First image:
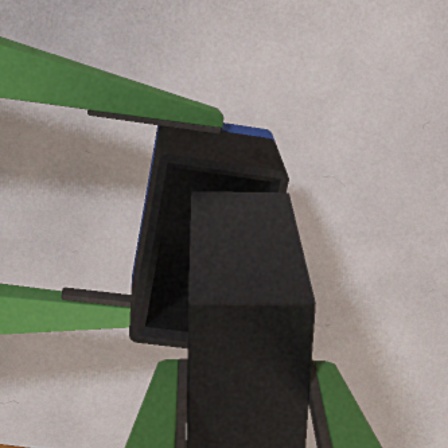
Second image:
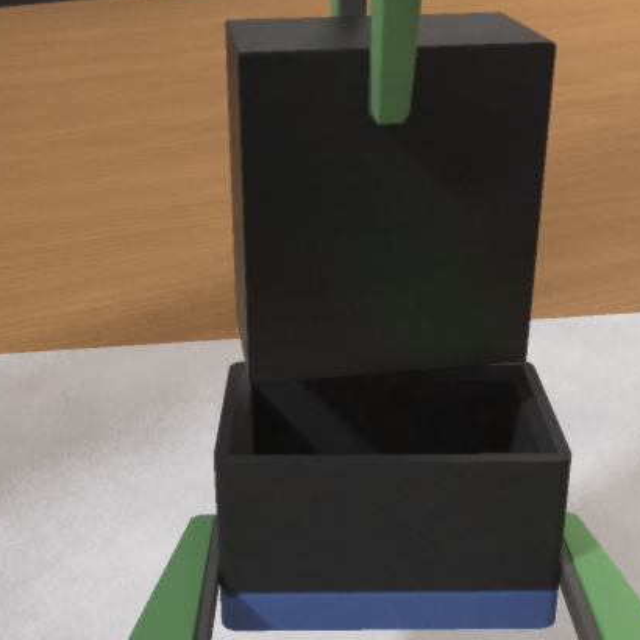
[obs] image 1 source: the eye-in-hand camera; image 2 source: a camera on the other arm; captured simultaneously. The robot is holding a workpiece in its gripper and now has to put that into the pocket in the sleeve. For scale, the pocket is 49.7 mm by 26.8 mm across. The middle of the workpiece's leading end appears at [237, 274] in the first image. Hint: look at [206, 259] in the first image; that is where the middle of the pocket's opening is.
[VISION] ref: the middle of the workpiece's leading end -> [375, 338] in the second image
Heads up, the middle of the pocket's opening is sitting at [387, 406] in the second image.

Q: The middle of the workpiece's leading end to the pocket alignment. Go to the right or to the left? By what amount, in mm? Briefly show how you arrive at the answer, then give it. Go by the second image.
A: Leading end at [375, 338], pocket at [387, 406]
Gap along the axis ≈ 9.8 mm
Pushed straight in, it lands at [374, 386]
Its miss has a component of 13.1 px to the left
Scale that way ≈ 5.57 px/mm
Offset = 13.1 / 5.57 = 2.4 mm
Answer: 2.4 mm right

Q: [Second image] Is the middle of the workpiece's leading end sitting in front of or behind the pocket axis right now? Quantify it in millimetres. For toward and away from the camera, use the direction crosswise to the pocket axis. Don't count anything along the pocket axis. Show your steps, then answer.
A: The second image: leading end at [375, 338], pocket at [387, 406]
The first image: leading end at [237, 274], pocket at [206, 259]
Let g be the gap along the axis, d the offset away from the second image's camera, and s the offset to the right in the second image
s ≈ -2.3 mm
In the second image it looks 12.1 mm out along the axis: 0.87 g + 0.5 d = 12.1
In the first image it looks 7.6 mm across the axis (right is positive): 0.94 d - 0.35 s = 7.6
Solving: g = 9.8 mm, d = 7.2 mm
Answer: 7.2 mm behind

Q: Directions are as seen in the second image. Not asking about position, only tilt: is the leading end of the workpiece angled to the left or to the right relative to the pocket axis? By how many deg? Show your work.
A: Leading end at [375, 338]
30 mm back along its center line: [379, 181]
If it were straight, that would be at [378, 178]
The difference has a component of 1.2 px to the right
At about 5.94 px/mm, that's 1.2 / 5.94 = 0.2 mm
Its tail end leans asin(0.2 / 30) = 0° that way
Answer: 0 degrees

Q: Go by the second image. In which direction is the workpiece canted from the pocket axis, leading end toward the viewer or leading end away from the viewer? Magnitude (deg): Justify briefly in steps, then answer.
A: Leading end at [375, 338]
30 mm back along its center line: [379, 181]
If it were straight, that would be at [378, 178]
The difference has a component of 2.7 px toward the viewer
At about 1.72 px/mm, that's 2.7 / 1.72 = 1.6 mm
Its tail end leans asin(1.6 / 30) = 3° that way, so its leading end points away from the viewer
Answer: 3 degrees away

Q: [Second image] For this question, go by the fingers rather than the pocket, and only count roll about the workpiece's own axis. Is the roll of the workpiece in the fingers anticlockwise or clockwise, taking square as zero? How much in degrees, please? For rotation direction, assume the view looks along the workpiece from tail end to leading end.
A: 0 degrees

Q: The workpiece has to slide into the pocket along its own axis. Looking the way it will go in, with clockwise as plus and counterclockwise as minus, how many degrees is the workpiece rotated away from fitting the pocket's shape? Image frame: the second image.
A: -9°

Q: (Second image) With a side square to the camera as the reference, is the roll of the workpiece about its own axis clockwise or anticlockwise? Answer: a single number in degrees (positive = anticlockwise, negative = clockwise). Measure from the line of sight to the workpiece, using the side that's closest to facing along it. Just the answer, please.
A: 13

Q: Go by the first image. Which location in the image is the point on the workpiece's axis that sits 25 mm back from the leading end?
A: [241, 325]

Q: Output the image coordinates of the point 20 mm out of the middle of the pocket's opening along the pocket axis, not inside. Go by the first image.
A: [211, 297]

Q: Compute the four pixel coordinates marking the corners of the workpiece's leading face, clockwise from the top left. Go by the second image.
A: [236, 316], [482, 297], [526, 362], [248, 386]

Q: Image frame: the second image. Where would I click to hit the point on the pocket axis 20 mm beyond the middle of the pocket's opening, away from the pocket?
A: [389, 302]

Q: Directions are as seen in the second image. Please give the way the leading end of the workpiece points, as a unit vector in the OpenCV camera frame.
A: [-0.01, 0.92, 0.40]

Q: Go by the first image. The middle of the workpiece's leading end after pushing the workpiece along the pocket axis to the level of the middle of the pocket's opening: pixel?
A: [234, 257]

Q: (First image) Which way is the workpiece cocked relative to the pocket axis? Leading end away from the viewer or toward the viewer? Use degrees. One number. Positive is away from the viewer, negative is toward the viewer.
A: 1
